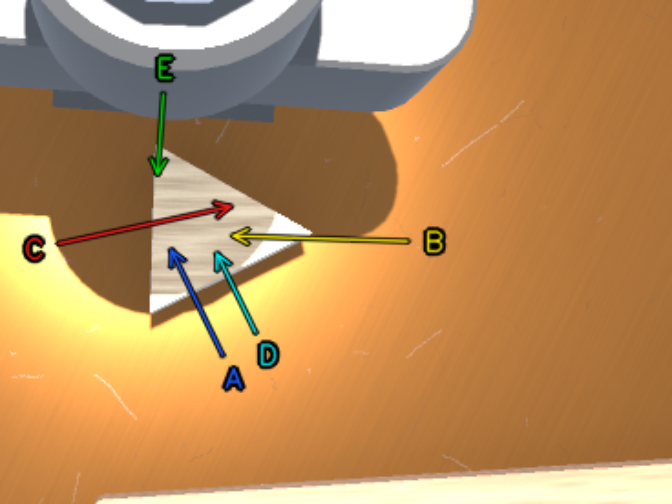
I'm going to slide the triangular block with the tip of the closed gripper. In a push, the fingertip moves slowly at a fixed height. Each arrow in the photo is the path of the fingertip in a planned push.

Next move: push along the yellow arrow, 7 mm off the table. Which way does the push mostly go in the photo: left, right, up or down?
left

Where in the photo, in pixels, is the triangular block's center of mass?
(204, 233)

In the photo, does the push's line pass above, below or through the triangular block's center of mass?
Through it

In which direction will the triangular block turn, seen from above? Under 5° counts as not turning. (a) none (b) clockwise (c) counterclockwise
a
